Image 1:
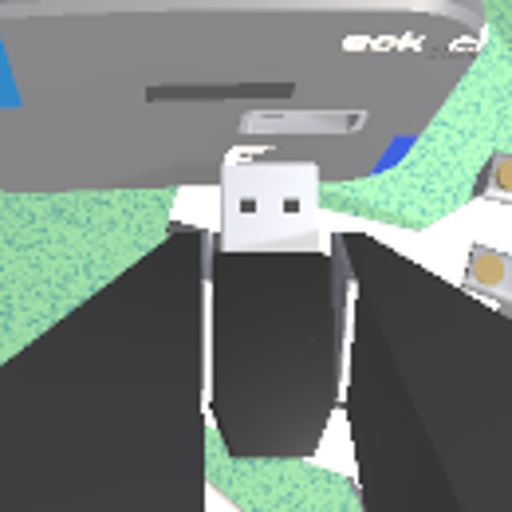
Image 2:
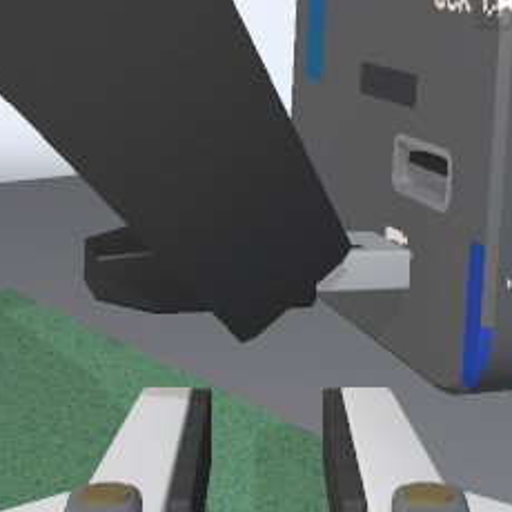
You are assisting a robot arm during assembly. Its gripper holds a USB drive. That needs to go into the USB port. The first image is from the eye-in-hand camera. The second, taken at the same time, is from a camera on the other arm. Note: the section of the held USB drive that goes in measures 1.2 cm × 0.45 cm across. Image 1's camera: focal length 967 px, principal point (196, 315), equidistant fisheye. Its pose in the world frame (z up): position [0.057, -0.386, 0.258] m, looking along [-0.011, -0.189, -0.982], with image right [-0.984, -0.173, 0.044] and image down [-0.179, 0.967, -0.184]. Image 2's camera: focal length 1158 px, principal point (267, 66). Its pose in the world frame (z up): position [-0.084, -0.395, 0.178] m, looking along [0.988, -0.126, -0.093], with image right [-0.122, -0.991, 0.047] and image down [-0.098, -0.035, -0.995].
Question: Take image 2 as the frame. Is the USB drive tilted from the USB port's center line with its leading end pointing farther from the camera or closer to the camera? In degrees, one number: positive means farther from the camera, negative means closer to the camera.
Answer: -3

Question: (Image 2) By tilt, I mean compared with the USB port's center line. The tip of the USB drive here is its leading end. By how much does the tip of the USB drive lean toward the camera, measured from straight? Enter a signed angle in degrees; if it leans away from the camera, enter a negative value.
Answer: 3°

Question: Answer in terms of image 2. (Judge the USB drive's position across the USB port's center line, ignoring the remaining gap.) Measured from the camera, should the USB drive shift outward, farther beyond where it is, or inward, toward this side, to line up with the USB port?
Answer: Inward

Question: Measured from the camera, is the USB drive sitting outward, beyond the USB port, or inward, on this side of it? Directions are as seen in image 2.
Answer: Outward

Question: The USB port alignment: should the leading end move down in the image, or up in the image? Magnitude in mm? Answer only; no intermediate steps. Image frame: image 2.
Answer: Up, 10.3 mm

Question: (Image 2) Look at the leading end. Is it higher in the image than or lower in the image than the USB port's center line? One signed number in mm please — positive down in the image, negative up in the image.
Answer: 10.3
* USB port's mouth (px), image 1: (302, 121)
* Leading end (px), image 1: (267, 168)
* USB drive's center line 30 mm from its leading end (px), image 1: (271, 404)
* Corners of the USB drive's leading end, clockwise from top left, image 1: (220, 161), (316, 162), (312, 174), (220, 173)
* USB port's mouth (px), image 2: (420, 171)
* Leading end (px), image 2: (391, 259)
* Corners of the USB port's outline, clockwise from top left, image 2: (398, 140), (448, 158), (445, 204), (395, 182)
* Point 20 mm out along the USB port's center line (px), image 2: (261, 174)
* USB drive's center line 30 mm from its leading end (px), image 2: (146, 266)
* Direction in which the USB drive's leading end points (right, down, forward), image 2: [0.96, 0.02, 0.30]
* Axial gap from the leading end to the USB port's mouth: 1.7 mm
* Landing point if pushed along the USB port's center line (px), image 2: (403, 258)
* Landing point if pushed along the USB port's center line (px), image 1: (266, 155)

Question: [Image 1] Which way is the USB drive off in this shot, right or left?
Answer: It's off to the left.

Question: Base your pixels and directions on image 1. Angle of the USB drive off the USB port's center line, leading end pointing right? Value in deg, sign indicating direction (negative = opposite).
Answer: 3

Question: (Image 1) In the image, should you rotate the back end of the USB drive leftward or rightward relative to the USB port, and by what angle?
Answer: Rightward, 3°
